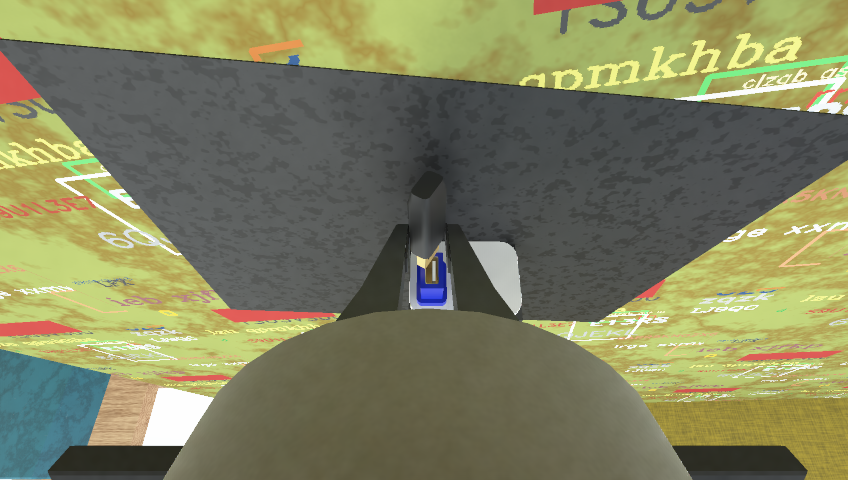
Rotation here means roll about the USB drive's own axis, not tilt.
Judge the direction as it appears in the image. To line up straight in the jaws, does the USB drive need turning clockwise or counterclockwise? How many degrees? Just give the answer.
31 deg counterclockwise
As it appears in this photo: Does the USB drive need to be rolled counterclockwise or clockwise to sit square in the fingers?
counterclockwise
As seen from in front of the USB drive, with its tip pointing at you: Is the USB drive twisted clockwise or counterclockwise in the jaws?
counterclockwise
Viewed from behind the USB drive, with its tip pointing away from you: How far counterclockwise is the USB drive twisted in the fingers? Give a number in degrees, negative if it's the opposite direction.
-31
